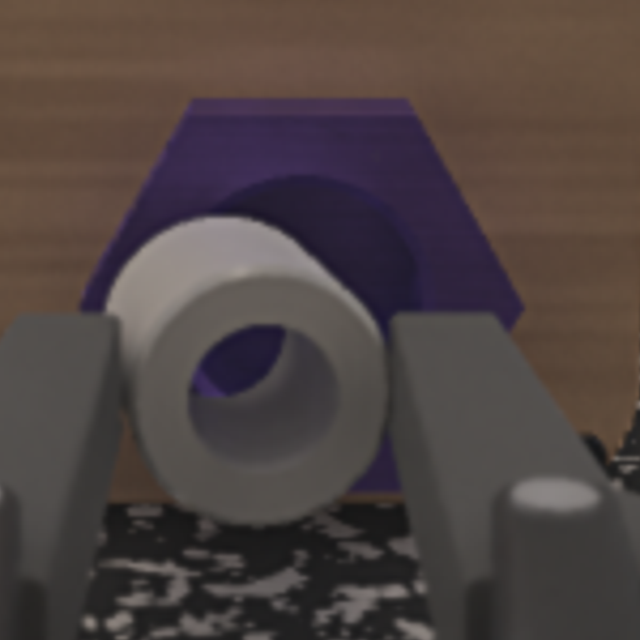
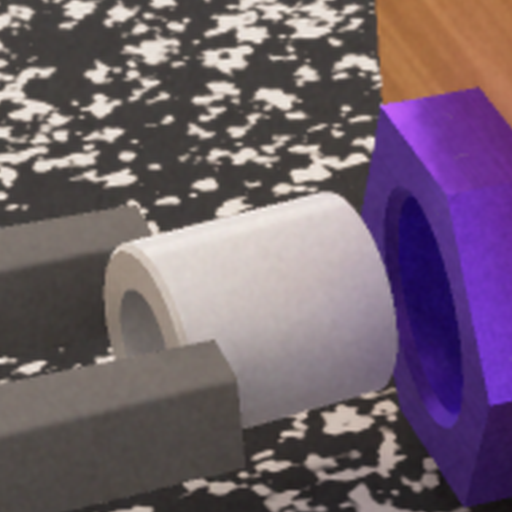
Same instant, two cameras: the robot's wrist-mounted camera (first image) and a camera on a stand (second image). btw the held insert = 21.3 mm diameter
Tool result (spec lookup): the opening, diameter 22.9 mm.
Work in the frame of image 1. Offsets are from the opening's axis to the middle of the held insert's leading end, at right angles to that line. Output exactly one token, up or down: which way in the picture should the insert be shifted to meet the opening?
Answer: up
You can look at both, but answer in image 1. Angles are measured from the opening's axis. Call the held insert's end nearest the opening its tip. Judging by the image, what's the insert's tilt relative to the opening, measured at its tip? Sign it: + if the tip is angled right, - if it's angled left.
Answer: -10°
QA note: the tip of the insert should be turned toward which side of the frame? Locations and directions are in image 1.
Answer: Right
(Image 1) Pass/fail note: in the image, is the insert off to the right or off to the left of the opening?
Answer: Off to the left
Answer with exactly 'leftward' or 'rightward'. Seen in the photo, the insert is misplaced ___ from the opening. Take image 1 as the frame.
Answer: leftward
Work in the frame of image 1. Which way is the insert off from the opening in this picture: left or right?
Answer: left
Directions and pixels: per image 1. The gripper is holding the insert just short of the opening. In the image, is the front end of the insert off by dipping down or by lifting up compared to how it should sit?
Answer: down
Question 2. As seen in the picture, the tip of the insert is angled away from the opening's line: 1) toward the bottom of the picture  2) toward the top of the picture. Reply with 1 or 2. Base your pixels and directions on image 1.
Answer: 1
